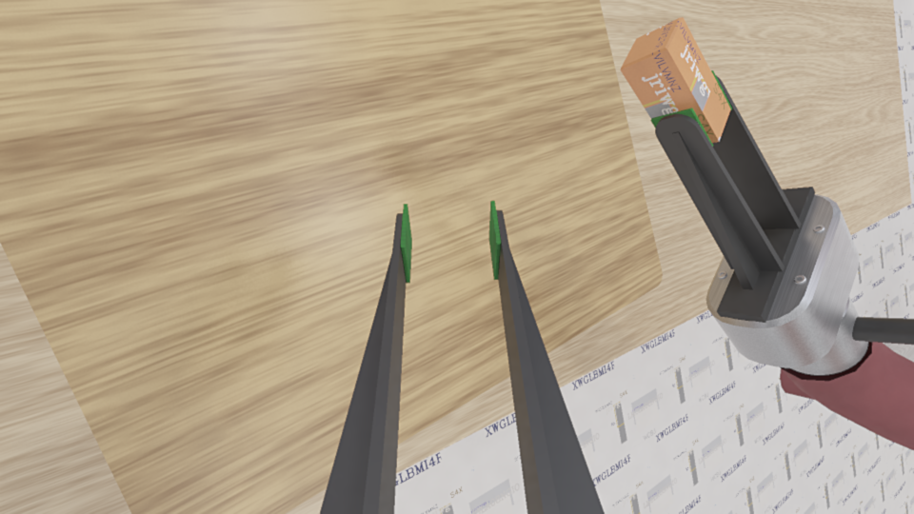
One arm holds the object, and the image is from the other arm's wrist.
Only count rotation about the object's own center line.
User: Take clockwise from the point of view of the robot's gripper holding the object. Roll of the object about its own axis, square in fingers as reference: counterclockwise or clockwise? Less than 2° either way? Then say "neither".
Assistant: Clockwise

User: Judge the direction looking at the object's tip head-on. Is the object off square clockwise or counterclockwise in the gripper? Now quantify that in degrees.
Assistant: 5° counterclockwise

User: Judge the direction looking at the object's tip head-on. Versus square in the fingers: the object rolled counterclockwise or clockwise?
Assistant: Counterclockwise
